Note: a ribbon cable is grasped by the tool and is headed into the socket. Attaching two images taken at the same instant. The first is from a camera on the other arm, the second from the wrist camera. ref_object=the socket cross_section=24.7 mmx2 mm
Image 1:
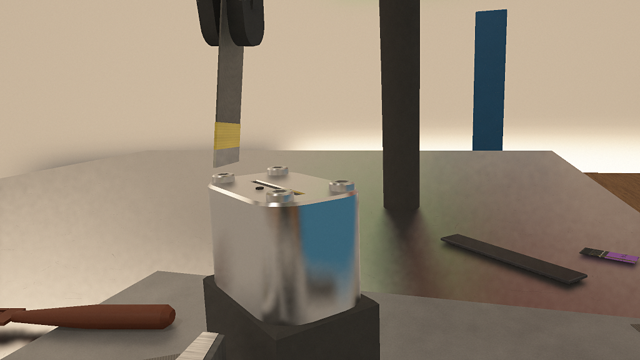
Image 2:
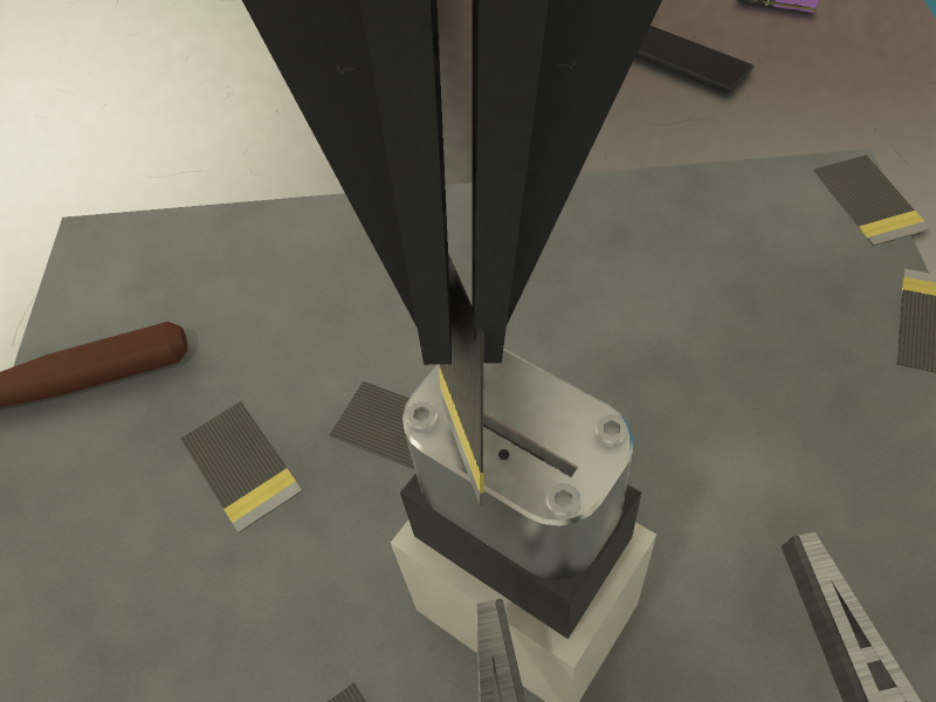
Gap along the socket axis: 6.3 mm
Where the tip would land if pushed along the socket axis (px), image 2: x=463, y=466
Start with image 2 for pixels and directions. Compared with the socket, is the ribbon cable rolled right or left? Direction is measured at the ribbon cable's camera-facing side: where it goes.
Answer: Left
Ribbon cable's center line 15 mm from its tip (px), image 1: x=230, y=102
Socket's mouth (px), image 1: x=274, y=186
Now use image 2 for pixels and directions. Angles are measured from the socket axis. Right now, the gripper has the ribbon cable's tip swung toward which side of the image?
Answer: Left
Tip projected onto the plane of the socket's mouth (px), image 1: x=228, y=189
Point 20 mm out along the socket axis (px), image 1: x=270, y=105
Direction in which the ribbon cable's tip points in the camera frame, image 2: [0.01, 0.66, 0.75]
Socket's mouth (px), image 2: x=516, y=438
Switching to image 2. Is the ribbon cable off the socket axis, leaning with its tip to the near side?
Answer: Yes
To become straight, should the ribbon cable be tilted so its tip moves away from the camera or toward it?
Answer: It should be tilted so its tip moves away from the camera.
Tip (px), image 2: x=461, y=450
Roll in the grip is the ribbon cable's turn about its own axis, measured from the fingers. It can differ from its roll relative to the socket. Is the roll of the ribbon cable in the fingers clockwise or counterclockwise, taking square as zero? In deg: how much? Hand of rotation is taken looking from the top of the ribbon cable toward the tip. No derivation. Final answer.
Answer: 16.2 degrees counterclockwise
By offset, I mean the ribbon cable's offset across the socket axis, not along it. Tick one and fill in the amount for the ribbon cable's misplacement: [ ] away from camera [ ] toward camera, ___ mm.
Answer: Toward camera, 4.6 mm
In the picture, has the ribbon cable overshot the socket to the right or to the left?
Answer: It has overshot to the left.
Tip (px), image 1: x=227, y=164
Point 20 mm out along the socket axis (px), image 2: x=512, y=379
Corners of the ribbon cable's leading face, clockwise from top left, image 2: x=441, y=402, x=444, y=401, x=482, y=503, x=479, y=504
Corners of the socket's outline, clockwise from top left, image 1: x=249, y=180, x=255, y=179, x=304, y=193, x=296, y=195
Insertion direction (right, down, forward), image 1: [0.03, 0.98, 0.18]
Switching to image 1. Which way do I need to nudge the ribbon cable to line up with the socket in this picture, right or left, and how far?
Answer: Right, 11.2 mm
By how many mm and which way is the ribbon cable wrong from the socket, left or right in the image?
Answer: 11.2 mm left
